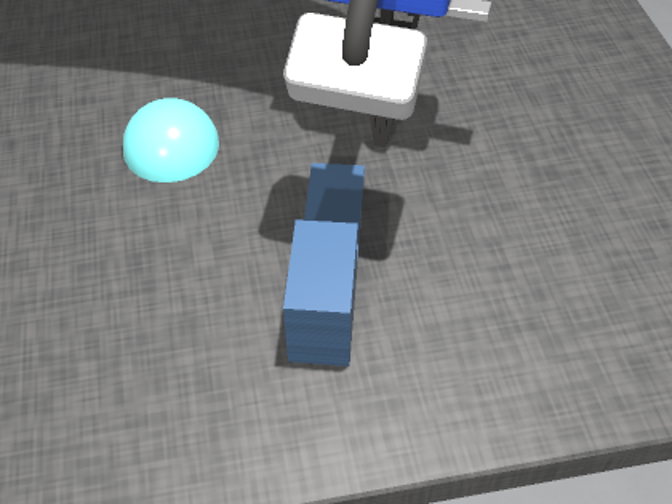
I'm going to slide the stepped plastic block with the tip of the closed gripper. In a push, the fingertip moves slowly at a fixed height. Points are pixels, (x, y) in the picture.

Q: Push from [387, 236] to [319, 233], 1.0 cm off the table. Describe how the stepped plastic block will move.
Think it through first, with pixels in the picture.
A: In the picture, it goes mostly left.
The center of mass is at [325, 272]. Projected to the push's height, it's at [325, 284].
The push's line passes above the center of mass.
Pushing left, above the center of mass, turns it counterclockwise.
Answer: It slides, and turns counterclockwise by about 25° (seen from above).
